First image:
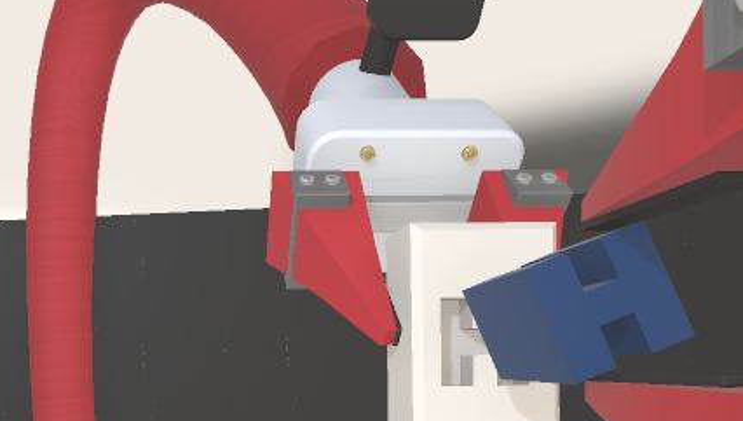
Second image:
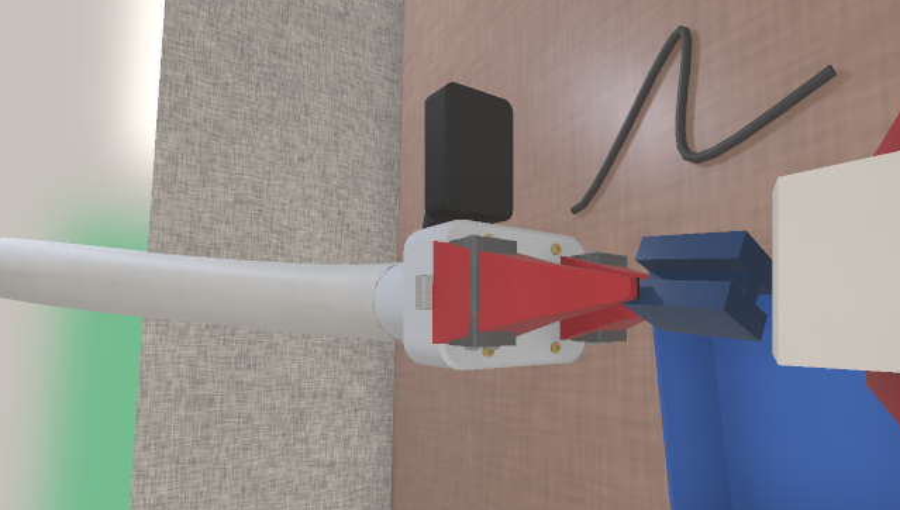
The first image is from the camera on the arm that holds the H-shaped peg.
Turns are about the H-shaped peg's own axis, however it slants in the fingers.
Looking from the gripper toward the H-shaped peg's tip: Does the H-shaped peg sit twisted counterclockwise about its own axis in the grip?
yes
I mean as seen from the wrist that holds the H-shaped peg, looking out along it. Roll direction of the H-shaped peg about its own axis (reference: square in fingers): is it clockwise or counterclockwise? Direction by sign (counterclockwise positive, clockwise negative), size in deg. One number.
22
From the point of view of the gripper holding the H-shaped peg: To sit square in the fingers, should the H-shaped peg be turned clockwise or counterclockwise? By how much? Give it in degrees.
22° clockwise
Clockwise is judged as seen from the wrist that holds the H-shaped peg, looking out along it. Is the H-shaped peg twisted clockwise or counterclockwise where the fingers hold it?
counterclockwise
